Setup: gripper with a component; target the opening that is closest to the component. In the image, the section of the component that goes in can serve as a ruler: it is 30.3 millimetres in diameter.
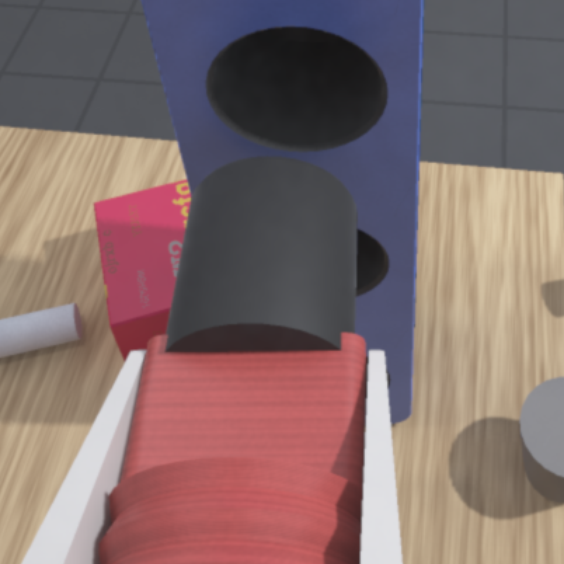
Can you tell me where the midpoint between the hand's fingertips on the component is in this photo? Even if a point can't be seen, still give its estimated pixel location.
(261, 369)

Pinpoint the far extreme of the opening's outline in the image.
(291, 148)

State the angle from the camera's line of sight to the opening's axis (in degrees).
46.6

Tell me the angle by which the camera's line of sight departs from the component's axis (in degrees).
53.0

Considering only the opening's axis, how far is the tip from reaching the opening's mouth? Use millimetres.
12.1 mm

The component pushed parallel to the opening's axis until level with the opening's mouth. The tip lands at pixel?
(280, 156)

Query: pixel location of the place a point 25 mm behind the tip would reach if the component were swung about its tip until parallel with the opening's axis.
(261, 331)

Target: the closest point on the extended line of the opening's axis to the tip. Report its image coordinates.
(292, 145)

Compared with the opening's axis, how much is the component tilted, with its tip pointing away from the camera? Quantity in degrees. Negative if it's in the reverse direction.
0.7

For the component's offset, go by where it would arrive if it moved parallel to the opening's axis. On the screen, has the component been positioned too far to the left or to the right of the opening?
It has been positioned too far to the left.

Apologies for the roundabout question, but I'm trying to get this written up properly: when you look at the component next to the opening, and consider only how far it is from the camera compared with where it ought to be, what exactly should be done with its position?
Move it closer to the camera

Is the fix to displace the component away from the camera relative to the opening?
No
